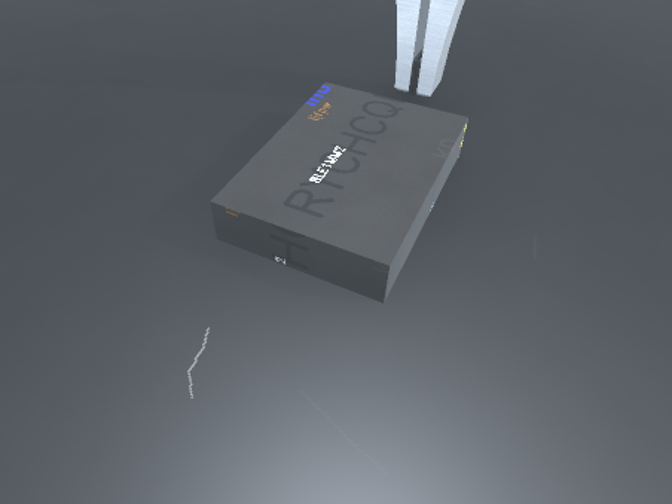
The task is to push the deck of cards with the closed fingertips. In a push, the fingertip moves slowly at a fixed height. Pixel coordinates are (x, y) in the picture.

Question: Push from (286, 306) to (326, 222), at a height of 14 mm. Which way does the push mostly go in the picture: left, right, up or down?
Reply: up

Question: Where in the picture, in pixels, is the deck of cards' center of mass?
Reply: (350, 174)

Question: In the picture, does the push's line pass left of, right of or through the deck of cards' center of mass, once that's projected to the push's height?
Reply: Through it

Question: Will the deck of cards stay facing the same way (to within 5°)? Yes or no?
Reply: Yes
